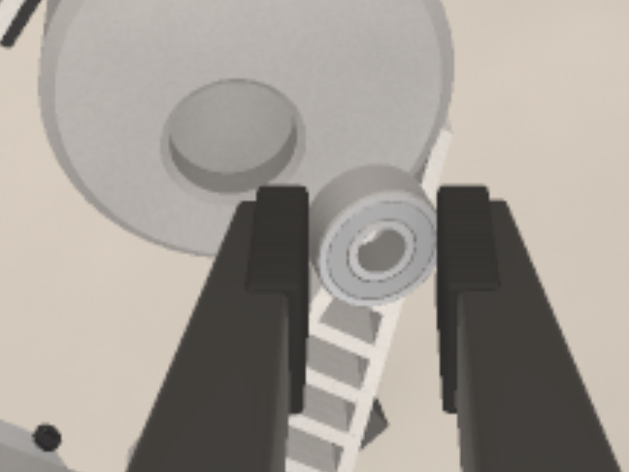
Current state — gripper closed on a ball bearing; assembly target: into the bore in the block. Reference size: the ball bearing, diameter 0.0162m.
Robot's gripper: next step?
Swing the ball bearing's rear end 9.8° left, pivoting on its leading end. Shift the ball bearing 14.8 mm left and 3.1 mm closer to the camera. Then slide it straight in.
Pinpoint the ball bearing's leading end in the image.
(365, 221)
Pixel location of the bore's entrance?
(233, 143)
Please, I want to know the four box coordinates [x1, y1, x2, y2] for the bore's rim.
[168, 86, 297, 198]
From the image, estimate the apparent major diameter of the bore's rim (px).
129
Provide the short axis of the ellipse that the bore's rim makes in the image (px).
110
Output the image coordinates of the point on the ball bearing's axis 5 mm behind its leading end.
(378, 244)
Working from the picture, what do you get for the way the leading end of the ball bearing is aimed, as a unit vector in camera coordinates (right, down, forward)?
[-0.33, -0.34, 0.88]
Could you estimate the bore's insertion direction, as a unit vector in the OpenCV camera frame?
[-0.16, -0.36, 0.92]
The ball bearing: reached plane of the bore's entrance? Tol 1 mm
No
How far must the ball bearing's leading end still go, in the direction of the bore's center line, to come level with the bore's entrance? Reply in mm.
18.8 mm
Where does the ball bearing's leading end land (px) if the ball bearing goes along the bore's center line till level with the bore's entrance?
(346, 141)
